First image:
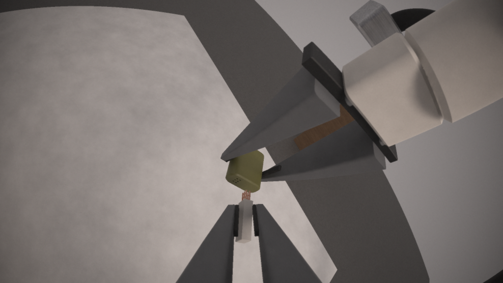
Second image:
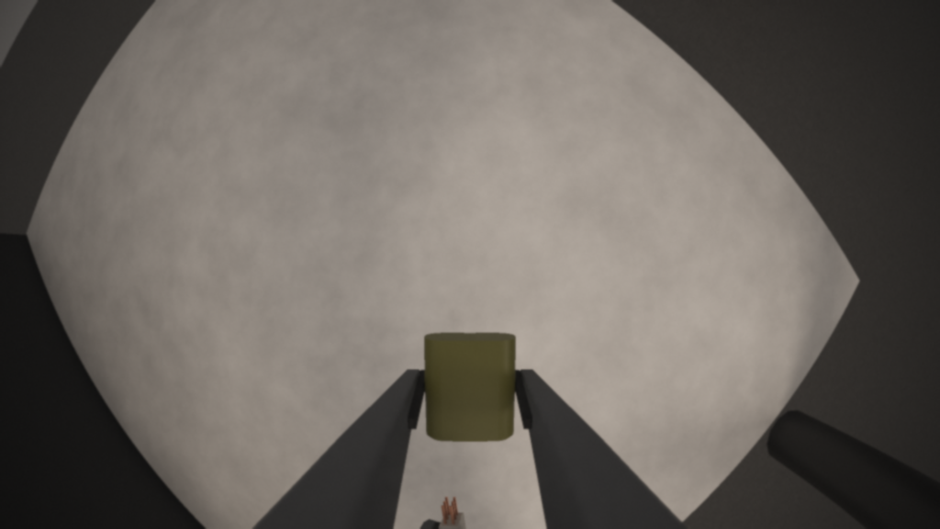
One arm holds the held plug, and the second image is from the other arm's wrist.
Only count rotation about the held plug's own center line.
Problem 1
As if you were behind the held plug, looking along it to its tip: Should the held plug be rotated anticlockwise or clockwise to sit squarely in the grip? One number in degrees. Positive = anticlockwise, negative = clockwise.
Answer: 28
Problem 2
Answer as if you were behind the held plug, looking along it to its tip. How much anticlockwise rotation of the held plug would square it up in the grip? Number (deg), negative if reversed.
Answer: 28
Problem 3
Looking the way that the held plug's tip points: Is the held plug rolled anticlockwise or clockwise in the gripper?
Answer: Clockwise
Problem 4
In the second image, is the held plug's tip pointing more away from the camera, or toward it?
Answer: Toward
